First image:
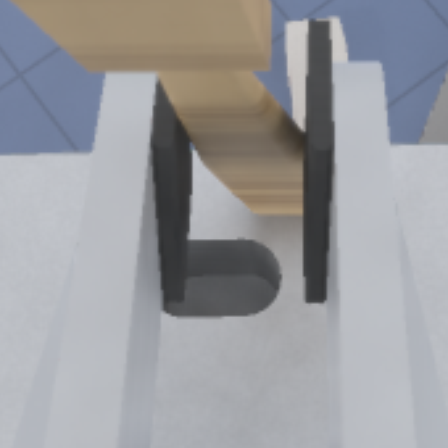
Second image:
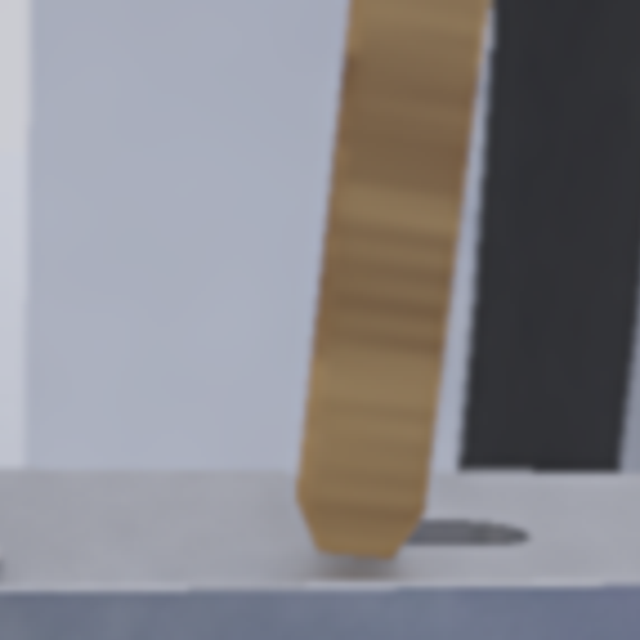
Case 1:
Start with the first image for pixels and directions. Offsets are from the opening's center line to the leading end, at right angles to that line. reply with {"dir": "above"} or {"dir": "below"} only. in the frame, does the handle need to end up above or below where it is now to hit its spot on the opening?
{"dir": "below"}

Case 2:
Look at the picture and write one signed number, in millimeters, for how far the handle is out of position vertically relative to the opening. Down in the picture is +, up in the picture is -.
-10 mm

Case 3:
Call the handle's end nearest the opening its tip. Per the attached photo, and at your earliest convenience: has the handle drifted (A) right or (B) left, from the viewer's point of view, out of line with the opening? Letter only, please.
A

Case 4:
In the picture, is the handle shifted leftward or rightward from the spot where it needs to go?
It's shifted rightward.

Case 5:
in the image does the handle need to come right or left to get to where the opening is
left

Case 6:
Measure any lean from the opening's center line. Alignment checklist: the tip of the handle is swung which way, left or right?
right

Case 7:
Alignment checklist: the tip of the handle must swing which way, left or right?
left

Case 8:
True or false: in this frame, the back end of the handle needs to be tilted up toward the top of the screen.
True

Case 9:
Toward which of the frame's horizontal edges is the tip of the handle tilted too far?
Toward the top edge
